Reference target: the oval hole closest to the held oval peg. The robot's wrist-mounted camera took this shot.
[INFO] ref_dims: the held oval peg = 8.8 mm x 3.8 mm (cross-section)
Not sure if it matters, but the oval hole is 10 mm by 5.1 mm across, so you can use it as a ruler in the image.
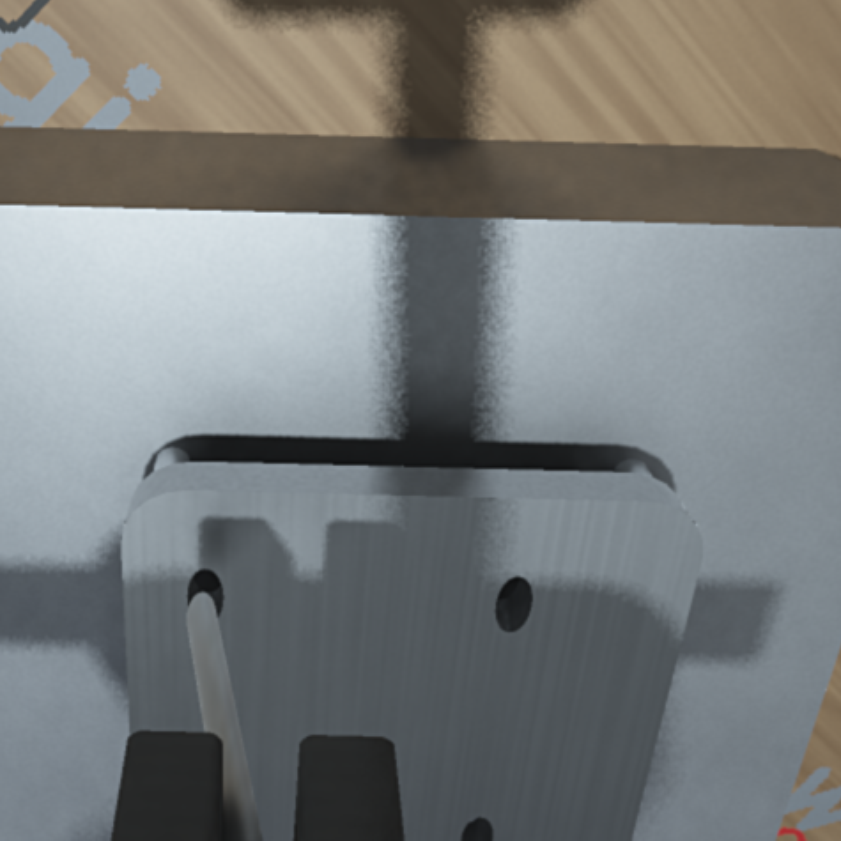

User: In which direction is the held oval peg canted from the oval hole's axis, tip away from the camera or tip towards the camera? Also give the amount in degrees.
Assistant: 1.4° towards
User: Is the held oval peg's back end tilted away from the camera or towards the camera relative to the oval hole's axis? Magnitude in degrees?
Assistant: 1.4° away
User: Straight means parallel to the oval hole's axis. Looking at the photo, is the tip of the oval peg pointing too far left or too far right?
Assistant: It's pointing too far left.
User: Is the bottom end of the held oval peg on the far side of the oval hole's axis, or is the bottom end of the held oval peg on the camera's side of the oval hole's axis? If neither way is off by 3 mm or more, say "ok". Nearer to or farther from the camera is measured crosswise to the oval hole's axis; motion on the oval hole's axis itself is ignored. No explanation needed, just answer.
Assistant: camera's side
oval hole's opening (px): (205, 597)
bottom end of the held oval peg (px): (201, 617)
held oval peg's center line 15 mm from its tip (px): (220, 723)
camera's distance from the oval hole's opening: 13.3 cm
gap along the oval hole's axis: 7.4 mm
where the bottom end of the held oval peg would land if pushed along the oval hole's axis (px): (206, 575)
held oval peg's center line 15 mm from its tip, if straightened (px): (189, 722)
